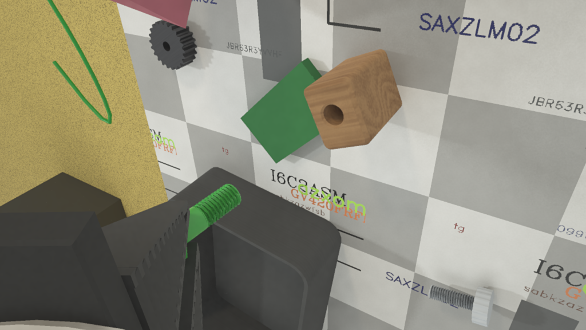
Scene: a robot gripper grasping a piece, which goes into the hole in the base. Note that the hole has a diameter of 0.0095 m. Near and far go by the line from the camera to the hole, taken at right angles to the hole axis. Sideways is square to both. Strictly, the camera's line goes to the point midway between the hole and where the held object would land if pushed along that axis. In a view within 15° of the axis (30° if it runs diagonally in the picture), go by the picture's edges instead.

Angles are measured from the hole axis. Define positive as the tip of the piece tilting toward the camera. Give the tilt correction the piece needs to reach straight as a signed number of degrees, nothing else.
-4

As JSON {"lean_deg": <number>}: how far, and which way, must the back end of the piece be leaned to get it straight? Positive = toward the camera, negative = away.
{"lean_deg": 4}

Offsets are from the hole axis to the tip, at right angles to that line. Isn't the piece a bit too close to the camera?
No

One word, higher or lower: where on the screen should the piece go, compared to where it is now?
lower

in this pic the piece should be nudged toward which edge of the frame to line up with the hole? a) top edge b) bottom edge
b

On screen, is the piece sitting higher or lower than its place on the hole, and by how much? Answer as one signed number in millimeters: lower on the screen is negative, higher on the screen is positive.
+2 mm

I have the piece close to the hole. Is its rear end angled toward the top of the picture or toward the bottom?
Top

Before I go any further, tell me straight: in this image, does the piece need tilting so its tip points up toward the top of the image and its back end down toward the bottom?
Yes
